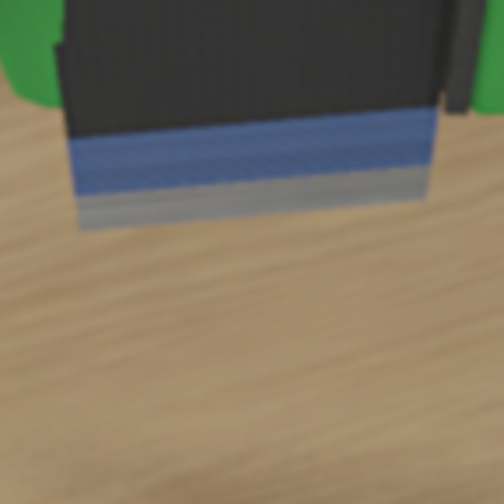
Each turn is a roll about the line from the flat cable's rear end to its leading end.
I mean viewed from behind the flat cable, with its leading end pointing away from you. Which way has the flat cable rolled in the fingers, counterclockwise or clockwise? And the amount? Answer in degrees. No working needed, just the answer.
counterclockwise, 8°
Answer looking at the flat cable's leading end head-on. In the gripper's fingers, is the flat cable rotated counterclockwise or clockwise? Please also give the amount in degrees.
clockwise, 8°
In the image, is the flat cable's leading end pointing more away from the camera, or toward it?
away
